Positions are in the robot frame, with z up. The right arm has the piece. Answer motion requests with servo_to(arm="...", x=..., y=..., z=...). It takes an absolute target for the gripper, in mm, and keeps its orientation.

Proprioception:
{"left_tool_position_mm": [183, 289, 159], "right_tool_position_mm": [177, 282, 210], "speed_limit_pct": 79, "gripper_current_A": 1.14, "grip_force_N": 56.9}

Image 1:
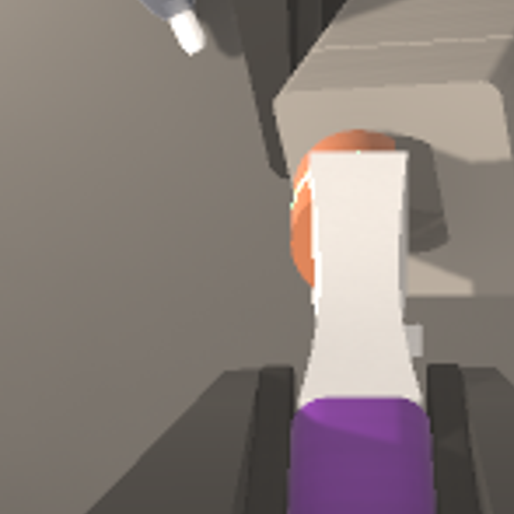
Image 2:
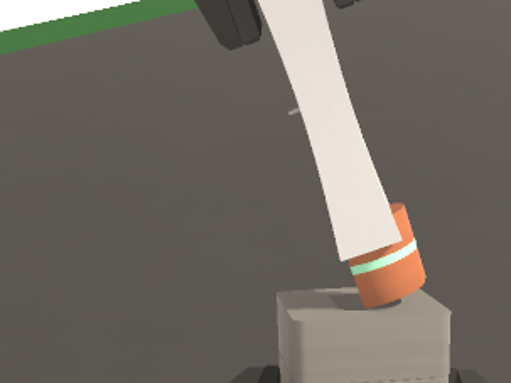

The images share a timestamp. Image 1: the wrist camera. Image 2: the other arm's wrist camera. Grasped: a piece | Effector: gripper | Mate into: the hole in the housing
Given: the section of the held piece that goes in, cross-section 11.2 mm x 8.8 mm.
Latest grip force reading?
56.9 N
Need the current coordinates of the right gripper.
[177, 282, 210]
